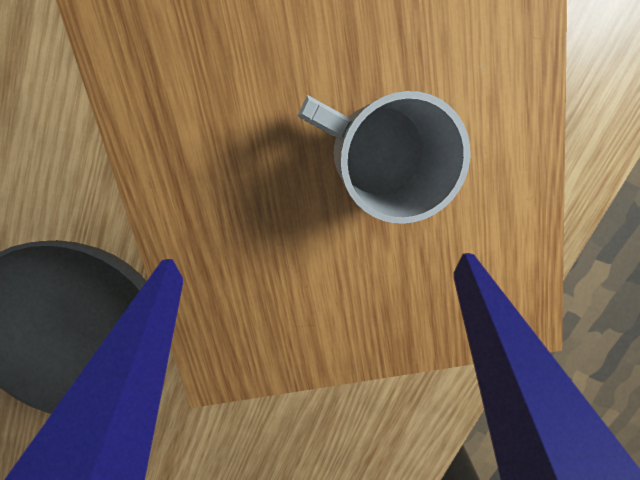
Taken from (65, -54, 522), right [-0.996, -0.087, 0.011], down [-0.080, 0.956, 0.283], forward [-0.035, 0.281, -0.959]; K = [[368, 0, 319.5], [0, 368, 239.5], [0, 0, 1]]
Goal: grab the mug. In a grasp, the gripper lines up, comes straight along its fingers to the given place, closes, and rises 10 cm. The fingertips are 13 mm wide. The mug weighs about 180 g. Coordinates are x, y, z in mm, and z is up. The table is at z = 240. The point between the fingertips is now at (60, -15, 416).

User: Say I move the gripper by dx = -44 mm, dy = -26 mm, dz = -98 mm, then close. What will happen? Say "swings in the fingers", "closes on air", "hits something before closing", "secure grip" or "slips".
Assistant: secure grip
